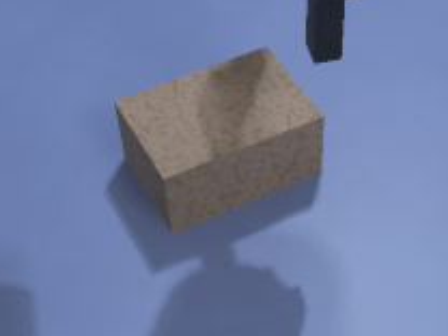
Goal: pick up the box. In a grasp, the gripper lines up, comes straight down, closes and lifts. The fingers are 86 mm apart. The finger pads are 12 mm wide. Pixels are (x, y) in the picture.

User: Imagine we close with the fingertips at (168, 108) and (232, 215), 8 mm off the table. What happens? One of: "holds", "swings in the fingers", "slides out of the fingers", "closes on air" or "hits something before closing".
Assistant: holds
